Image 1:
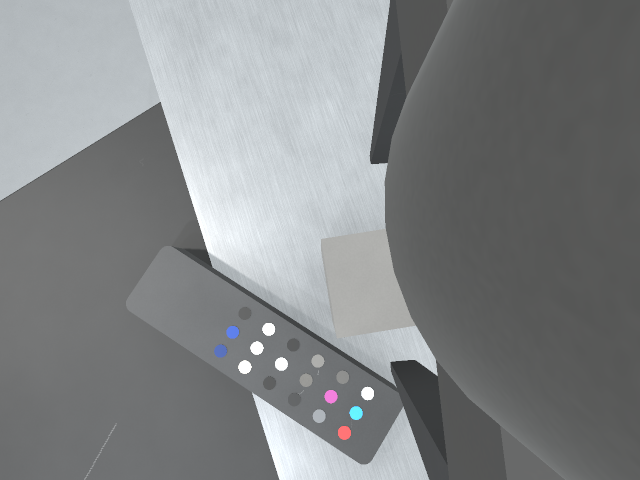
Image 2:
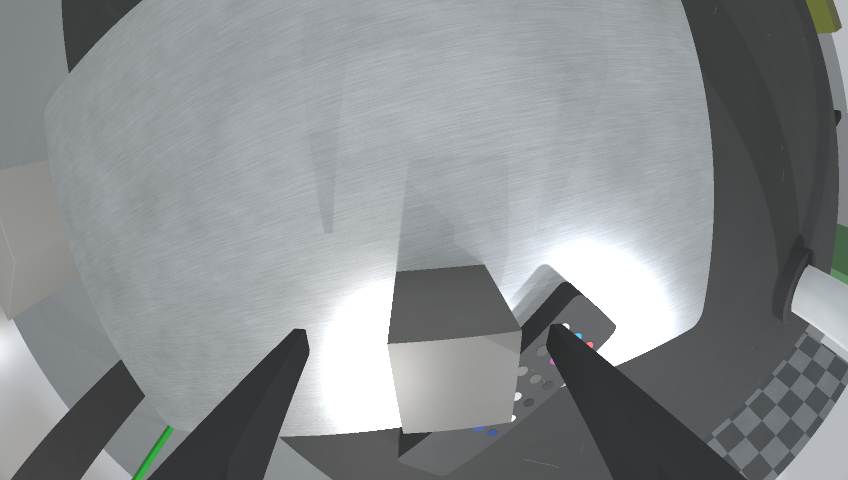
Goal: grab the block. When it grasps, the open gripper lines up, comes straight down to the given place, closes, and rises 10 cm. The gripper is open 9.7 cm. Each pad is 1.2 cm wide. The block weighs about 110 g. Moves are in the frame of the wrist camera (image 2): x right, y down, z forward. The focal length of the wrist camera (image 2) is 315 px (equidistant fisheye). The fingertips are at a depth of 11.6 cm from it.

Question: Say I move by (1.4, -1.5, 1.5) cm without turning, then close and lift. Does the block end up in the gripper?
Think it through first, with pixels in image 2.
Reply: Open fingertips: (347, 298) and (564, 292)
Their height above the table: 2.4 cm
Way in: clear.
The fingers overlap it by 3.6 cm from their tips.
Width at the pads: 4.3 cm
Once gripped, the pads press on it head-on.
Weight: about 110 g
Center of mass: (448, 342), 2.1 cm horizontally from the middle of where it's gripped
The pads can hold that.
Answer: Yes.

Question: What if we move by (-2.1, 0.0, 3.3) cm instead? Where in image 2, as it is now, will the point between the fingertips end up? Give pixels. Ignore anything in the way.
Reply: (385, 320)

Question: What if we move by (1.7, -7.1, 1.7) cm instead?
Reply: (468, 166)
